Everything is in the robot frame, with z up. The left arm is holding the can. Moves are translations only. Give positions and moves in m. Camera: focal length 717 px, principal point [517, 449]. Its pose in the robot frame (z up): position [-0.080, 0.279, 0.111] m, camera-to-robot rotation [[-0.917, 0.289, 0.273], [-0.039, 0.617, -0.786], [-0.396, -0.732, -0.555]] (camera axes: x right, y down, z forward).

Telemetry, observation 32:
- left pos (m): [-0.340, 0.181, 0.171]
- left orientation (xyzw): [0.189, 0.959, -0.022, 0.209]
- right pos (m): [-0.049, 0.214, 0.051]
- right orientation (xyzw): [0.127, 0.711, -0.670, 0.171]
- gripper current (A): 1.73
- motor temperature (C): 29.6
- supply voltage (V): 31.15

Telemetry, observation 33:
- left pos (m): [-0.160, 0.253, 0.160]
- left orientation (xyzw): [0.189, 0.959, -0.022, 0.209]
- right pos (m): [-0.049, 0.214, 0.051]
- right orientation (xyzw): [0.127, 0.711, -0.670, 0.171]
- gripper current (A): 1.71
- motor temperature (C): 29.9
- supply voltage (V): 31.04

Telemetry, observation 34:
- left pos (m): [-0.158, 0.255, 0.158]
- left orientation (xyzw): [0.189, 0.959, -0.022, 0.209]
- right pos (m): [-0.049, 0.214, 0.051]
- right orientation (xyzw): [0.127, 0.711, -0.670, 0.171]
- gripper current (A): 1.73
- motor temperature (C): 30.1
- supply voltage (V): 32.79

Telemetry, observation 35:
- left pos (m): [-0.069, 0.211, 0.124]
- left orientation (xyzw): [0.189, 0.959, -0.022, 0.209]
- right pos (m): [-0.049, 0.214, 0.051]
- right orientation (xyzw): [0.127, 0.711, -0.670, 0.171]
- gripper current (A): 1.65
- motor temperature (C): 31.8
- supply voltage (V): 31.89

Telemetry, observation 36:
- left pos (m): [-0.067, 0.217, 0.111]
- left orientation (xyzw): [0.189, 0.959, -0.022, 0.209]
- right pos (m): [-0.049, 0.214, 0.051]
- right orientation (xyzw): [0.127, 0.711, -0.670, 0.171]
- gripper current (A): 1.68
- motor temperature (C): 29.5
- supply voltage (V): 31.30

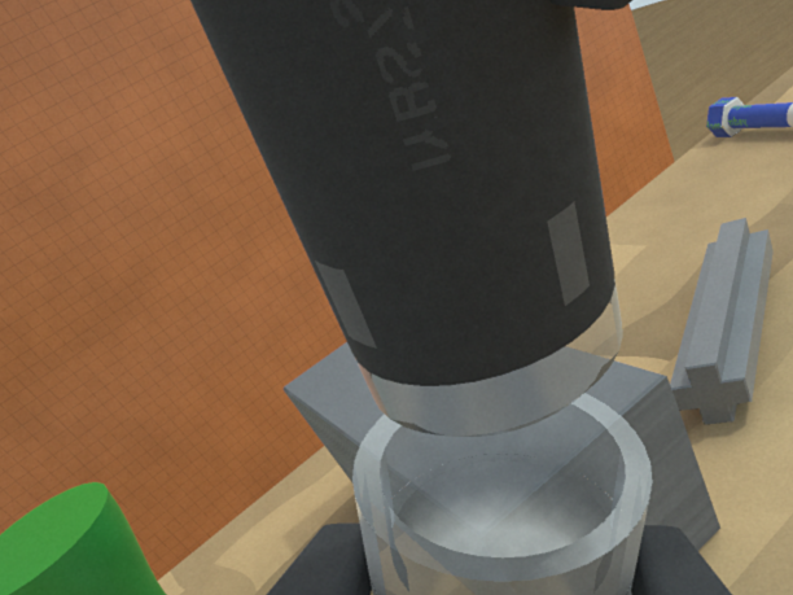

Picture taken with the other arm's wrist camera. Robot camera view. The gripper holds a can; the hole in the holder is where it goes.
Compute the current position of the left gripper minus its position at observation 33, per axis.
[0.093, -0.036, -0.049]
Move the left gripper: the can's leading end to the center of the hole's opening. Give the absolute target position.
[-0.063, 0.218, 0.100]
